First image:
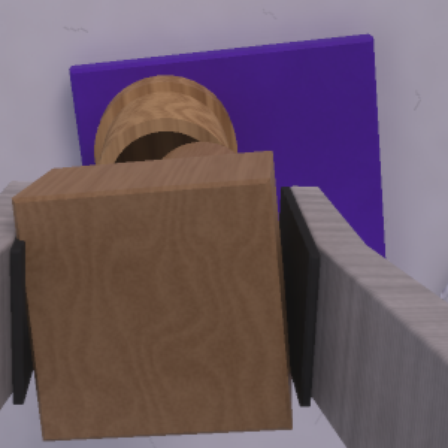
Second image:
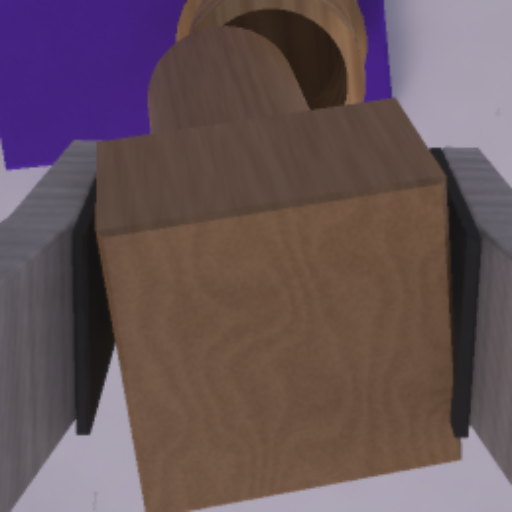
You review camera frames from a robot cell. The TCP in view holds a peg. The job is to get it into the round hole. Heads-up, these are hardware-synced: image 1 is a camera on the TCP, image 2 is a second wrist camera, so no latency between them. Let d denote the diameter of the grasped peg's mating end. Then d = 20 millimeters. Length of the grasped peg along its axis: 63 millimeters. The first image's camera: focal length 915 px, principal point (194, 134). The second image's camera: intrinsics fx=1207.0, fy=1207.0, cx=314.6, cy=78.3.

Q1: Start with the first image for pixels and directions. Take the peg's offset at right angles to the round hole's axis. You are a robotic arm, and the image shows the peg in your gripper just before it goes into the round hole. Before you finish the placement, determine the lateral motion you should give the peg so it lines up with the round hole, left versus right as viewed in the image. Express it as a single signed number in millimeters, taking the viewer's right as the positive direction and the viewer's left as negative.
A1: -7 mm

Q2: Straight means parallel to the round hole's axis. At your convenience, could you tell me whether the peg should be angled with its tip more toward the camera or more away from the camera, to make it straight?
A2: Toward

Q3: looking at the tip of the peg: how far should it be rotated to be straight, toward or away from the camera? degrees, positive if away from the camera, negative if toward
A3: -6.3°

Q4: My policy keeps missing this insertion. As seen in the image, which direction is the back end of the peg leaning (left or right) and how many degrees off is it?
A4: Left, 7.2 degrees

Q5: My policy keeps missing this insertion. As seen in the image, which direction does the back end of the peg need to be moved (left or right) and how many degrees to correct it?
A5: Right, 7.2 degrees

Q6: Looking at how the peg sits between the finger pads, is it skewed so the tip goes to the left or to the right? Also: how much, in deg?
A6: 7.8 degrees right
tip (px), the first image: (202, 196)
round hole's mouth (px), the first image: (166, 186)
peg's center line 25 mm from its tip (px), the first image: (188, 231)
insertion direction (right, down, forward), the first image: [-0.03, -0.24, 0.97]
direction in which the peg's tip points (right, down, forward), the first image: [0.10, -0.14, 0.98]
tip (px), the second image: (222, 97)
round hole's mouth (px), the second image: (271, 84)
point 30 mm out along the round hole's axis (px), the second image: (270, 149)
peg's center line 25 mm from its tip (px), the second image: (243, 173)
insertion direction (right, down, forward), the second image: [-0.03, -0.24, 0.97]
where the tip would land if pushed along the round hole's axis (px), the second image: (224, 85)
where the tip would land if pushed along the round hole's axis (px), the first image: (201, 186)
